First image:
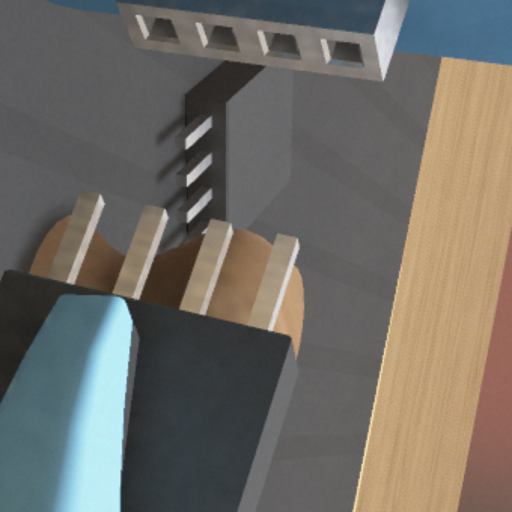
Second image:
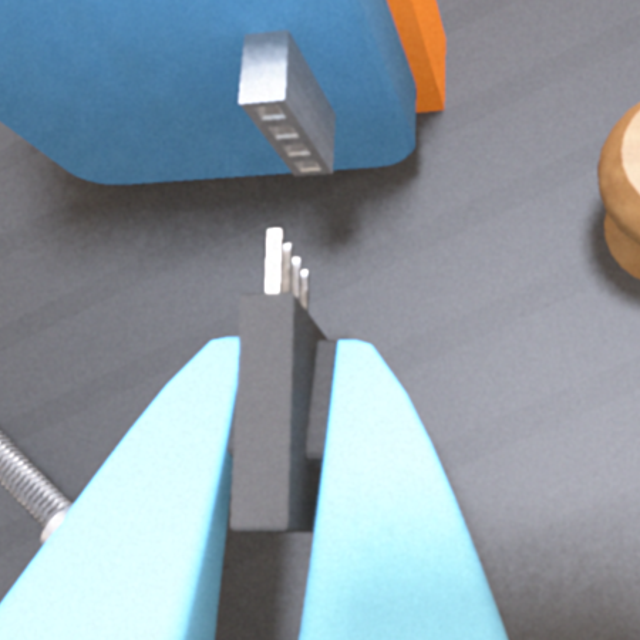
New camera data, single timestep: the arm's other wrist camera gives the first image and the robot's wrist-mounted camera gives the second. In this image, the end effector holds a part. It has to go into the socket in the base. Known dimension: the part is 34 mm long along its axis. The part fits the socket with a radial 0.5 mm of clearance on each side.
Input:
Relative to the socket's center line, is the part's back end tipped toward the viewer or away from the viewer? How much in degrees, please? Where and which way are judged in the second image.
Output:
toward, 1°
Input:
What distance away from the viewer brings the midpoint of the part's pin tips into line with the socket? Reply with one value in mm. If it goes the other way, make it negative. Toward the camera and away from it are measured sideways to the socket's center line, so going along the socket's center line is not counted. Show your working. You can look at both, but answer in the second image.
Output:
The second image: tip at (290, 253), socket at (289, 141)
The first image: tip at (189, 218), socket at (248, 41)
Let g be the gap along the axis, d the offset away from the second image's camera, and s the offset to the right in the second image
s ≈ 1.0 mm
In the second image it looks 13.8 mm out along the axis: 0.9 g + 0.44 d = 13.8
In the first image it looks 0.5 mm across the axis (right is positive): -1.0 d + 0.06 s = 0.5
Solving: g = 15.5 mm, d = -0.4 mm
Final answer: 0.4
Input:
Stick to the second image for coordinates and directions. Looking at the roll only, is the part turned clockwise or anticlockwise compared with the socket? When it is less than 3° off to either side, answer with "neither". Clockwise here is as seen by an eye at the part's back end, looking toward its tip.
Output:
clockwise
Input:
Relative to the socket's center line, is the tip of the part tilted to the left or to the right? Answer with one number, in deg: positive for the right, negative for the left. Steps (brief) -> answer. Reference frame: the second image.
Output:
Tip at (290, 253)
30 mm back along its center line: (283, 495)
If it were straight, that would be at (275, 495)
The difference has a component of 7.8 px to the right
At about 8.57 px/mm, that's 7.8 / 8.57 = 0.9 mm
Its back end leans asin(0.9 / 30) = 2° that way, so its tip points to the left
Final answer: -2
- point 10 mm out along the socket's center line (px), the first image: (208, 148)
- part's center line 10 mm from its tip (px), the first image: (146, 339)
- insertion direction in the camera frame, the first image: [0.29, -0.87, 0.39]
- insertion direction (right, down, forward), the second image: [0.03, -0.97, 0.24]
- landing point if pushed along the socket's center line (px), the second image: (297, 140)
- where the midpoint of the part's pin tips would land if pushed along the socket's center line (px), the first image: (252, 50)
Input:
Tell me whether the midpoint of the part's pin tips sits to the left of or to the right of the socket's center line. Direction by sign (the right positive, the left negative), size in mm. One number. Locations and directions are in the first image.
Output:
0.5
